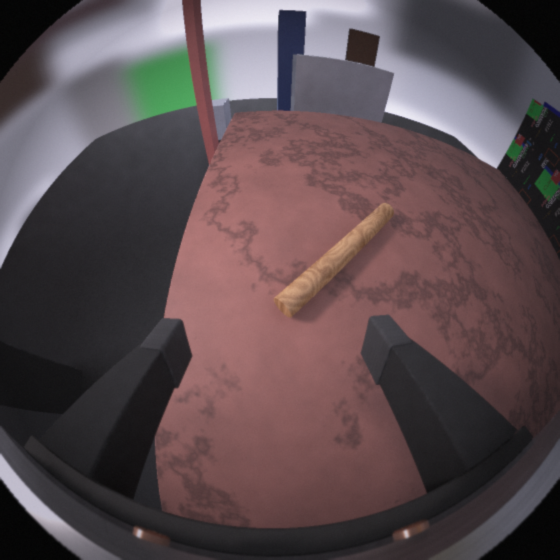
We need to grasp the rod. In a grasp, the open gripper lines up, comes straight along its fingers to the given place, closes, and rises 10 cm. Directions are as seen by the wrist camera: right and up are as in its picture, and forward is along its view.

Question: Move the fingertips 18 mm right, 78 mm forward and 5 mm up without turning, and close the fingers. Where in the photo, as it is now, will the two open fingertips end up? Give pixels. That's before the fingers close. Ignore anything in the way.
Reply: (254, 305) and (347, 303)

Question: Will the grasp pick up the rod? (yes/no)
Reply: no
